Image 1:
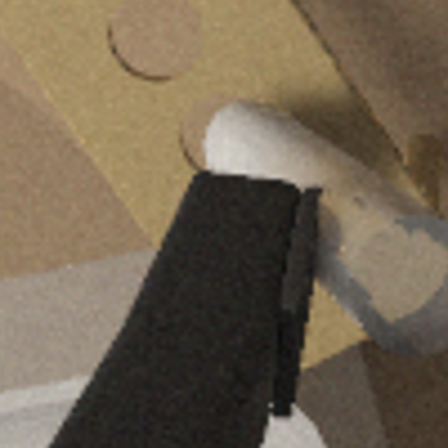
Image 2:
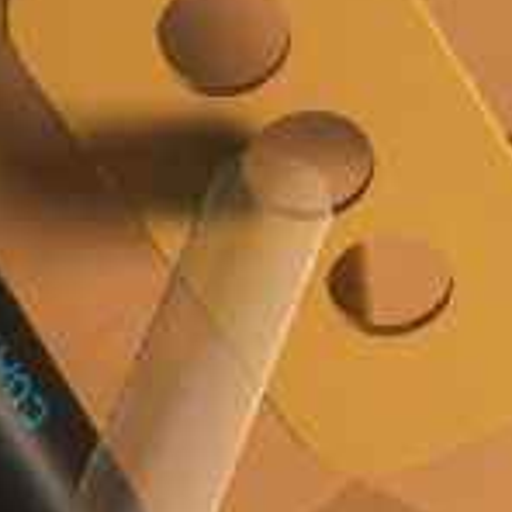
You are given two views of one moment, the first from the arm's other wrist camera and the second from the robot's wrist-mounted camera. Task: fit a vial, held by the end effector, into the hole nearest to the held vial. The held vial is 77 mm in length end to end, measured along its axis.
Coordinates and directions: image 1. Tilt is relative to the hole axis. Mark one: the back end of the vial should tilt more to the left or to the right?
left

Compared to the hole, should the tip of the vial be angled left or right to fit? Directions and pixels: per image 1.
Right.

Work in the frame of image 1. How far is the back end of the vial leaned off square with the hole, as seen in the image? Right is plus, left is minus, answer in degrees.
11°

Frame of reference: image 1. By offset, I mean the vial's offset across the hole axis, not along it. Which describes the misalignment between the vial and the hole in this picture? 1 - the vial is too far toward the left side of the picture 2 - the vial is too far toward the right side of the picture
2

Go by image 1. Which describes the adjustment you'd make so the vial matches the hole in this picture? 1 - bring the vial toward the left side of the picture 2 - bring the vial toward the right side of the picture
1

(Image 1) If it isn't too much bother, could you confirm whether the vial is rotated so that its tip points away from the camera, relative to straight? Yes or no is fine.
Yes

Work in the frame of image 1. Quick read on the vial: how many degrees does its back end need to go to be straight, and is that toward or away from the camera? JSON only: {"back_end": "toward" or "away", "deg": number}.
{"back_end": "away", "deg": 19}

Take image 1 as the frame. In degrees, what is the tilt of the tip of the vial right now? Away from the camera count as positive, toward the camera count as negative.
+19°

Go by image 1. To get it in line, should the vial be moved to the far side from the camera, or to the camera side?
To the far side from the camera, 1 mm.

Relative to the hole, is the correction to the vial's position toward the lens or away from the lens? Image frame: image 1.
Away from the lens

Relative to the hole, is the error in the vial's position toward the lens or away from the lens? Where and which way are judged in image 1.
Toward the lens
